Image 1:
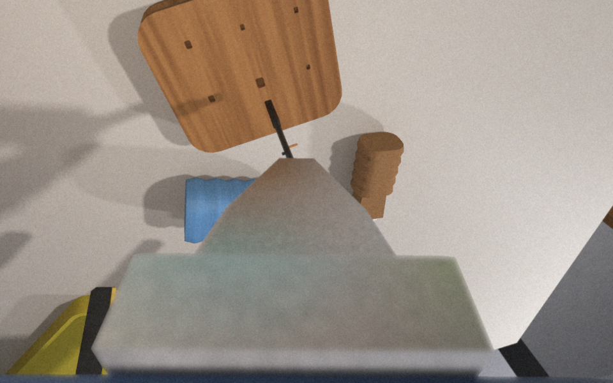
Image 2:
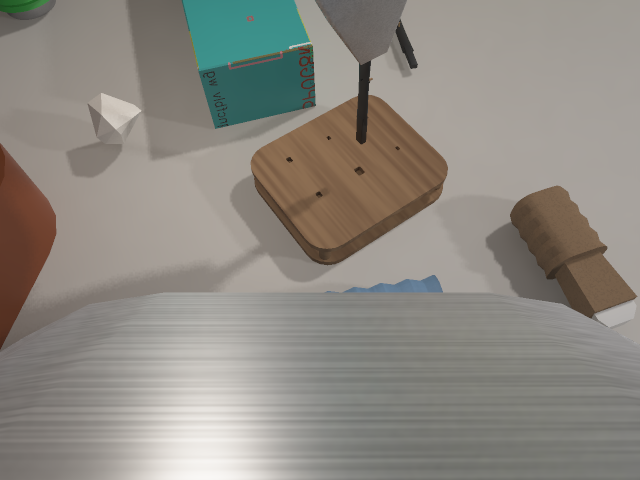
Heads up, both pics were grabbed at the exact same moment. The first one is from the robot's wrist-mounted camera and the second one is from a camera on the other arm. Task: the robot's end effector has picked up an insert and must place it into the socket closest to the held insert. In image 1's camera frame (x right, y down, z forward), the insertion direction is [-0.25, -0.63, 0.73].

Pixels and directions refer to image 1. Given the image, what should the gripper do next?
It's lined up and straight, so guide it straight in.
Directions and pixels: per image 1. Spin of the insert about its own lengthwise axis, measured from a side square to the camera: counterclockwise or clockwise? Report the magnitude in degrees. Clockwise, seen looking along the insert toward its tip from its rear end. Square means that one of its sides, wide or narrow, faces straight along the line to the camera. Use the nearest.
Unclear from this view: somewhere between 14.0° clockwise and 14.0° counterclockwise. A closer look or another angle would help.
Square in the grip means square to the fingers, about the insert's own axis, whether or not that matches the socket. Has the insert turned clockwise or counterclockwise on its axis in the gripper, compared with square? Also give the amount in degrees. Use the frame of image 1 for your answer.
Hard to tell from this view: somewhere between 6.0° clockwise and 22.0° counterclockwise. I'd look again from closer, or from another side.
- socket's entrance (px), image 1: (260, 82)
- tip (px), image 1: (268, 104)
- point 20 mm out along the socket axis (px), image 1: (269, 104)
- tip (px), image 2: (361, 140)
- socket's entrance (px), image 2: (359, 170)
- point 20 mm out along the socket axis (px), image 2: (361, 139)
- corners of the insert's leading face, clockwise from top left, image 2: (355, 139), (360, 136), (366, 141), (361, 145)
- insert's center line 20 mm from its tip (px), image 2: (362, 104)
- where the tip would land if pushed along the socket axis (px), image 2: (359, 170)
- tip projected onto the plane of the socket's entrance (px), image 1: (260, 82)
